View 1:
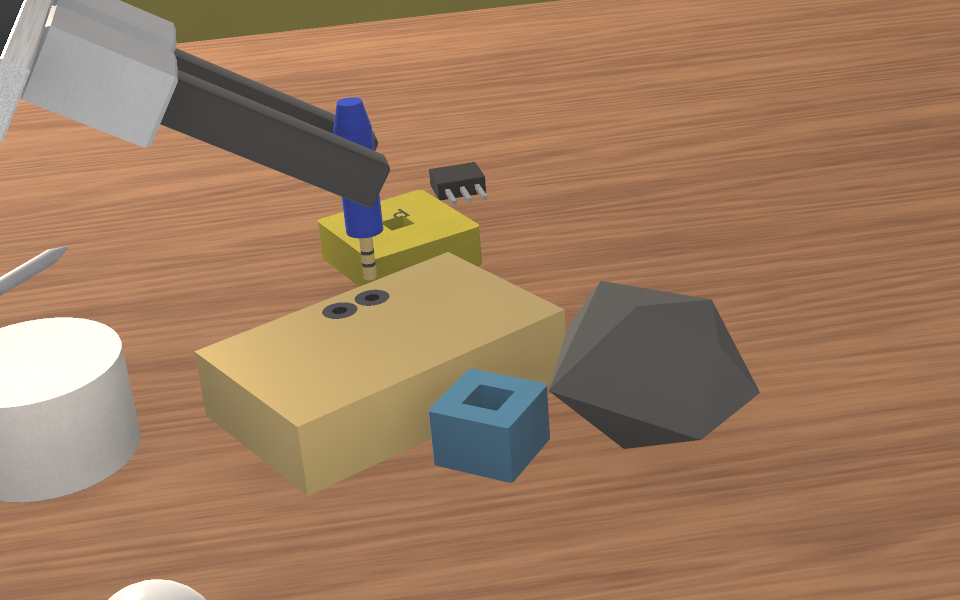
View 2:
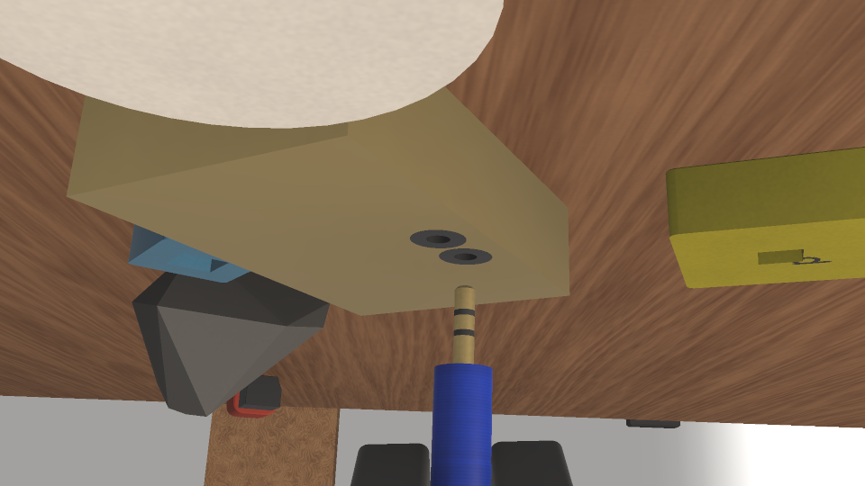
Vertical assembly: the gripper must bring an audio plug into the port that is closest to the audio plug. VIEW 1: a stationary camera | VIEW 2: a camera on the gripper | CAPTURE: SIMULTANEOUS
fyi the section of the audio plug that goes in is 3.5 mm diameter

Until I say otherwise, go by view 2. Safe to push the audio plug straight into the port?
Yes. It's lined up and straight, so slide it straight in.
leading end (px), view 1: [370, 279]
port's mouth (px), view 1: [372, 297]
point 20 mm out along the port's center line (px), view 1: [363, 228]
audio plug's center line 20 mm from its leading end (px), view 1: [362, 209]
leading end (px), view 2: [465, 287]
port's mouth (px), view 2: [465, 256]
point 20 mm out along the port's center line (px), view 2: [463, 371]
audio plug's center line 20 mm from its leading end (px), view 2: [462, 405]
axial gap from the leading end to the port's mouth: 5 mm
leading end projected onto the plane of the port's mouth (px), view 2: [465, 257]
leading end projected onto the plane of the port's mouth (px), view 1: [372, 297]

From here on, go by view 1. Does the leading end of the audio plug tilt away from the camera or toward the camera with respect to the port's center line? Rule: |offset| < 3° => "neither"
neither

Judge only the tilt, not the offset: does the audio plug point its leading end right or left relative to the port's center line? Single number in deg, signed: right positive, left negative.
0.0
